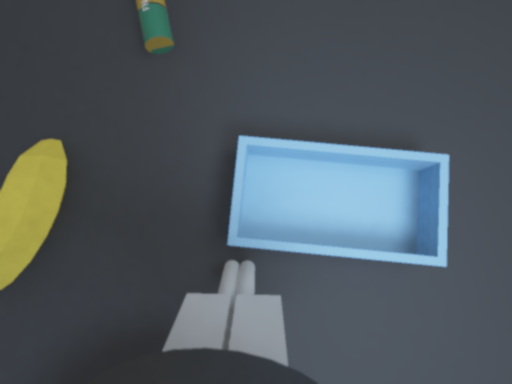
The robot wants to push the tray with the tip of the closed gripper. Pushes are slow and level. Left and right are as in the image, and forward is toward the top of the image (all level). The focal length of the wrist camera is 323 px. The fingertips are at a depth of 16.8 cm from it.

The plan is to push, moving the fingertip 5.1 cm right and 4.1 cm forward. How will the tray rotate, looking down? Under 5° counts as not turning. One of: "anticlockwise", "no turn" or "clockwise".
clockwise
